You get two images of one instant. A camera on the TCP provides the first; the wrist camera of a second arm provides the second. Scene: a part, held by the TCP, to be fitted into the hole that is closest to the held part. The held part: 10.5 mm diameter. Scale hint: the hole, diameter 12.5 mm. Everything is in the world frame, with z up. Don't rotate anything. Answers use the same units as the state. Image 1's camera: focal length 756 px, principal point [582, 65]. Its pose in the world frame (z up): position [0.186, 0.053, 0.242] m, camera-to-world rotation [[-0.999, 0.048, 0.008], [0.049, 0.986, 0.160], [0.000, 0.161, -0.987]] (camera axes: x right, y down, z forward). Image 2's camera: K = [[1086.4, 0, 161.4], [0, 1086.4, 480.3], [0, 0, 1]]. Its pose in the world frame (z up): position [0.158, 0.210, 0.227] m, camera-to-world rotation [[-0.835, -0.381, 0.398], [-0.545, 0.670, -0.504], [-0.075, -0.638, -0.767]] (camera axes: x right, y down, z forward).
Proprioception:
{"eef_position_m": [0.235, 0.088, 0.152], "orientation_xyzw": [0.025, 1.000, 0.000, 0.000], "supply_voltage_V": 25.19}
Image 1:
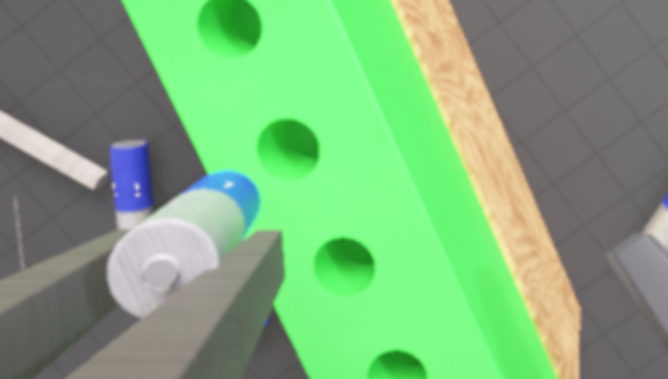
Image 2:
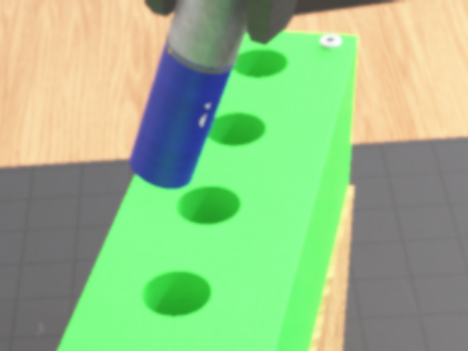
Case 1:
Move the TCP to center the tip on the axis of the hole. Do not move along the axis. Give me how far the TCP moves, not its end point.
[0.000, -0.001, 0.000]
